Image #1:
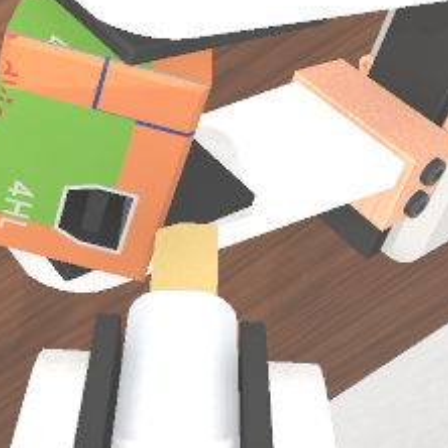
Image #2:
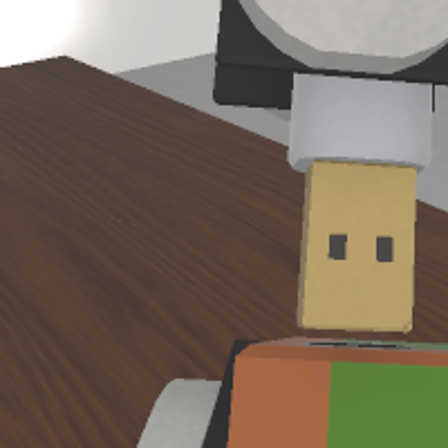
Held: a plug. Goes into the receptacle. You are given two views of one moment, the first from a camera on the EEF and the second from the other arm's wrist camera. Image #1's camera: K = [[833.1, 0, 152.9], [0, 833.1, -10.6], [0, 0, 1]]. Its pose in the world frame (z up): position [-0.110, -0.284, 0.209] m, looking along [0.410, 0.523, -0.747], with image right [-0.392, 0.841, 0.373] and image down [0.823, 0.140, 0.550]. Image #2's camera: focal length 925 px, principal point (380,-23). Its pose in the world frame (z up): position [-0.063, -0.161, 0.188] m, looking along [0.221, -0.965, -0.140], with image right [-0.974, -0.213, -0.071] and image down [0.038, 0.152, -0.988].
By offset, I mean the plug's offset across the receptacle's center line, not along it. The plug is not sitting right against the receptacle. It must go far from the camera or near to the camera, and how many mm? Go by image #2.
Far from the camera, by 11.6 mm.

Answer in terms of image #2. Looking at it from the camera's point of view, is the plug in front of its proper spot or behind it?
front

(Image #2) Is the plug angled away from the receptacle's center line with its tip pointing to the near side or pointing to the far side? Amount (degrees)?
0.0°

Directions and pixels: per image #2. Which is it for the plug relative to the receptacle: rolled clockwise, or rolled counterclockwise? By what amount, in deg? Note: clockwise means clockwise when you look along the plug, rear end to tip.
15.0° counterclockwise

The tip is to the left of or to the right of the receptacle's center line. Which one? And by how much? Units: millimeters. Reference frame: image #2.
1.0 mm left
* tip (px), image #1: (186,247)
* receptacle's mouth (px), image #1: (94,216)
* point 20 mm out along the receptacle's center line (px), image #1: (66,348)
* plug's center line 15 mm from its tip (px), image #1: (181,348)
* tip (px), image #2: (349,328)
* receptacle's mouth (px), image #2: (361,345)
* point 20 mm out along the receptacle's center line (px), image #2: (371,117)
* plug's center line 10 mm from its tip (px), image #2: (356,193)
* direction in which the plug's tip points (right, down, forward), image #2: [-0.04, 0.94, -0.34]
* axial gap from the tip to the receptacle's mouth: 1.5 mm
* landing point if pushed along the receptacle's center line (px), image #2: (348,351)
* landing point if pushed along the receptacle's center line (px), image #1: (186,239)

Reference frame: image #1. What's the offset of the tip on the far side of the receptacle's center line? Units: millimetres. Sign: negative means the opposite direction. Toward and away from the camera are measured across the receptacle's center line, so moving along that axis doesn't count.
+1.6

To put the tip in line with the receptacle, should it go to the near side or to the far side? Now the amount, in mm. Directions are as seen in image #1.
1.6 mm to the near side
